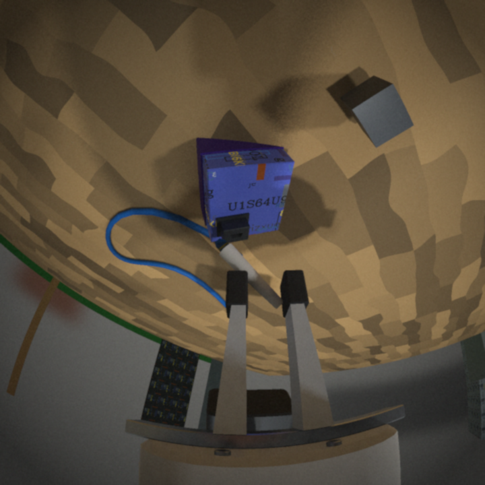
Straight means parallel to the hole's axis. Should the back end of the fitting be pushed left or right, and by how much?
Left, 25°

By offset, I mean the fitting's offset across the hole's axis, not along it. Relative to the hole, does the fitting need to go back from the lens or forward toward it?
Back from the lens, 2 mm.

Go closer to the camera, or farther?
Farther.

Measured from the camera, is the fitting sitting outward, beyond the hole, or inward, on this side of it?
Inward

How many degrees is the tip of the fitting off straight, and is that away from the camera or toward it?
21°, toward the camera

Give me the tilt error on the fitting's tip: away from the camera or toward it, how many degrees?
Toward the camera, 21°

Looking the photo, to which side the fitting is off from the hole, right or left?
Left

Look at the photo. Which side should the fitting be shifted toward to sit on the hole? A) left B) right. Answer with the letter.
B

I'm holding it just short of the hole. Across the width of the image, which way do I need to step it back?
To the right.
